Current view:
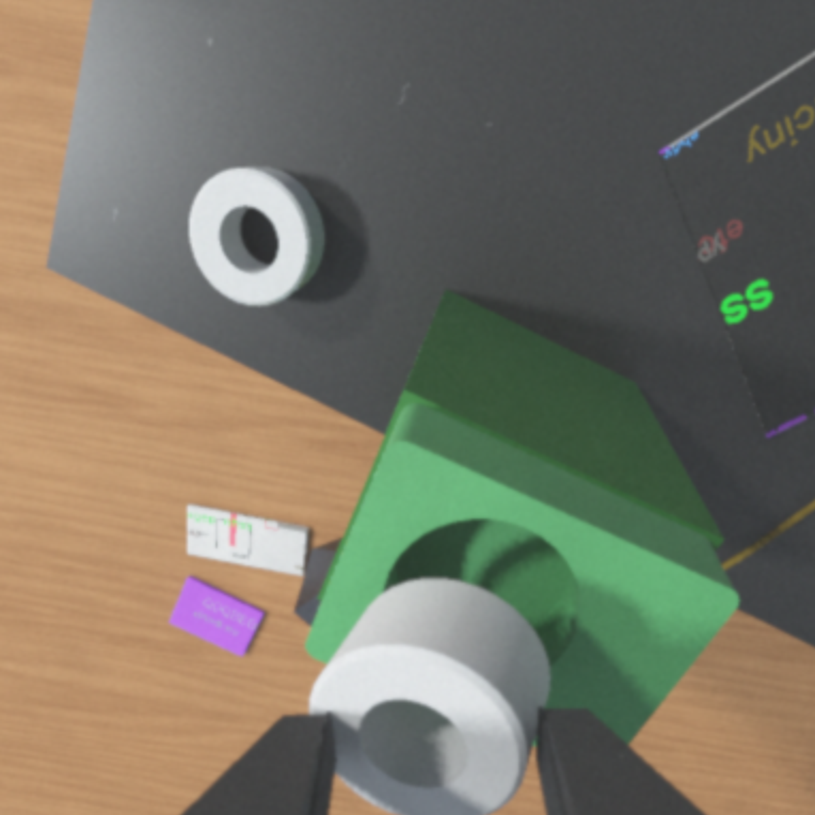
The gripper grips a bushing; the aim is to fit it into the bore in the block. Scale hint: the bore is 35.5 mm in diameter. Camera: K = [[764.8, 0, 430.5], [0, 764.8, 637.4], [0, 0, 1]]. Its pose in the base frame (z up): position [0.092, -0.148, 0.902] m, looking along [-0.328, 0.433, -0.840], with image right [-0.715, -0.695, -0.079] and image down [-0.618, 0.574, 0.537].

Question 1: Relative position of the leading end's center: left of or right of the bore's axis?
left
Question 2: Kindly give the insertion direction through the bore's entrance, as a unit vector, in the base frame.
[0.00, 0.00, -1.00]
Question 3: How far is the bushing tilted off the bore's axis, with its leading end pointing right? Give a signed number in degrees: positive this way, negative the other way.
12
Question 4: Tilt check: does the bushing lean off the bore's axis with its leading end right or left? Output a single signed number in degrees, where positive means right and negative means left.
12
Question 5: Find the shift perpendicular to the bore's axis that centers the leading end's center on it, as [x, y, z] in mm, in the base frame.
[0.4, -7.3, 0.0]
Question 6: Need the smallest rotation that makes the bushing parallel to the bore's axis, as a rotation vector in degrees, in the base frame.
[10, -8, 0]
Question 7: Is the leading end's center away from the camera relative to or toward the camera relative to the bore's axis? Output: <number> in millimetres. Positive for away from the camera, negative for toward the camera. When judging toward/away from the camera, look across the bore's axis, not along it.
5.7
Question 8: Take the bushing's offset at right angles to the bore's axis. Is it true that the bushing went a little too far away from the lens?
Yes
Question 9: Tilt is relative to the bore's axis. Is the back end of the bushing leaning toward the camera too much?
No
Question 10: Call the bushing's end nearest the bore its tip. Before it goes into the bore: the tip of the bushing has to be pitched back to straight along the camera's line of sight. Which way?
Away from the lens
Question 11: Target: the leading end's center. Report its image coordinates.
(449, 667)
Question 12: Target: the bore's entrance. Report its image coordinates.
(480, 610)
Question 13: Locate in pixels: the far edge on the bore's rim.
(473, 689)
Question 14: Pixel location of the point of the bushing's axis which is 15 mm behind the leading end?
(423, 721)
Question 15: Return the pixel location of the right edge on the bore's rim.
(579, 617)
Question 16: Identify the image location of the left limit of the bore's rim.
(382, 603)
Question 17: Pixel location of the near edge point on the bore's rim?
(488, 519)
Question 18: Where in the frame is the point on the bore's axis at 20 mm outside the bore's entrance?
(477, 675)
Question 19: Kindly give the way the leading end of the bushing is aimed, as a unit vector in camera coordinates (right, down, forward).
[0.29, -0.54, 0.79]
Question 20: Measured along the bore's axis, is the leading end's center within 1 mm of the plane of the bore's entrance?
no
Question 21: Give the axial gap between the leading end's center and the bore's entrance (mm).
10.3 mm
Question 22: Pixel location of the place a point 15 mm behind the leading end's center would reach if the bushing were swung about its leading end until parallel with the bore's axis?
(443, 722)
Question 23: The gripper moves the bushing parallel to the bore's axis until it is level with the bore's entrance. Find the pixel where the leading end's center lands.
(452, 635)
